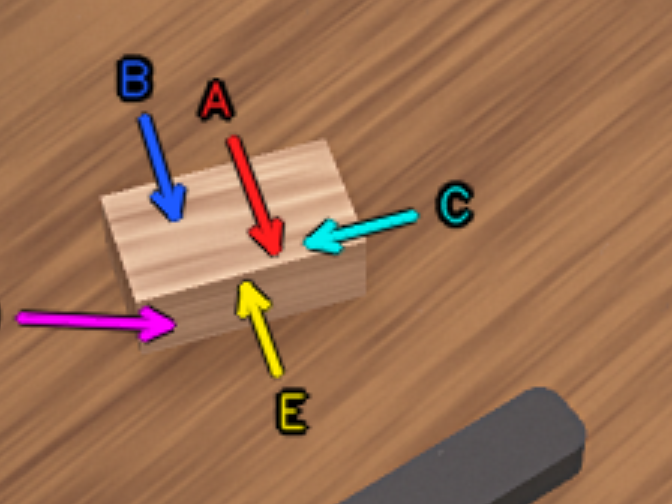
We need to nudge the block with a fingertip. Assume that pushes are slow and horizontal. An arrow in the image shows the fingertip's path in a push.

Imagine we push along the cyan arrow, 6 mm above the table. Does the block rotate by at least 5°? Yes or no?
No

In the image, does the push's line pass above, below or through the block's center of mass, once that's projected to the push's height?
Through it

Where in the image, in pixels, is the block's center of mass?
(233, 246)
